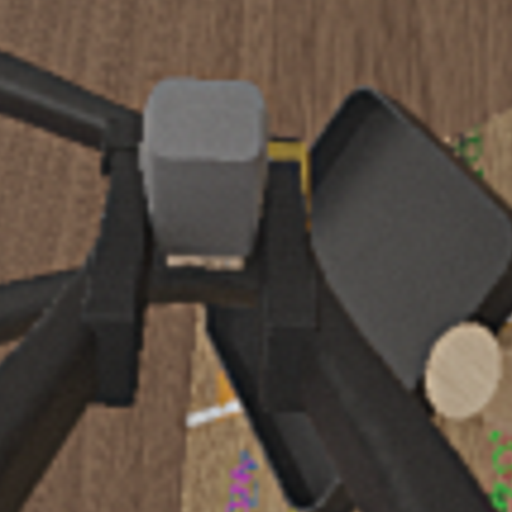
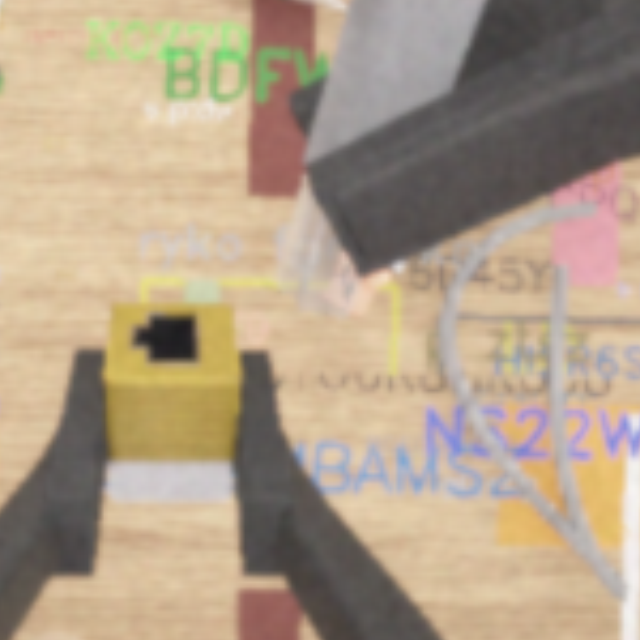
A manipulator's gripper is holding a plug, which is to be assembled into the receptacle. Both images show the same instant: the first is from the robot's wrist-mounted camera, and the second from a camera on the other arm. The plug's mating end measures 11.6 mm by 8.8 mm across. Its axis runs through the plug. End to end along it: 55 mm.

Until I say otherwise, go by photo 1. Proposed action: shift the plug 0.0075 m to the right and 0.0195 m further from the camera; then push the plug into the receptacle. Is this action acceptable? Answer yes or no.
No. Swing the plug's back end 9.6 degrees further from the camera, pivoting on its tip. Then make that move, and slide it straight in.
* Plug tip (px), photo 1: (205, 247)
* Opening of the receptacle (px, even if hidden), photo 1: (254, 185)
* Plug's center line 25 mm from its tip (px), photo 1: (205, 201)
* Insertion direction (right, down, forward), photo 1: [-0.03, 0.48, 0.87]
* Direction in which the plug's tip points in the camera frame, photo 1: [-0.01, 0.33, 0.94]
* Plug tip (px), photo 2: (318, 290)
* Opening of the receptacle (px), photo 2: (172, 337)
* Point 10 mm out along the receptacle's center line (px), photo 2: (173, 280)
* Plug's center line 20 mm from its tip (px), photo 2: (363, 153)
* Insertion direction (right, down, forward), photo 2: [-0.04, 0.81, 0.59]
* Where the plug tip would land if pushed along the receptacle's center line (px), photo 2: (307, 374)
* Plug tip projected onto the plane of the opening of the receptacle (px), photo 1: (204, 280)
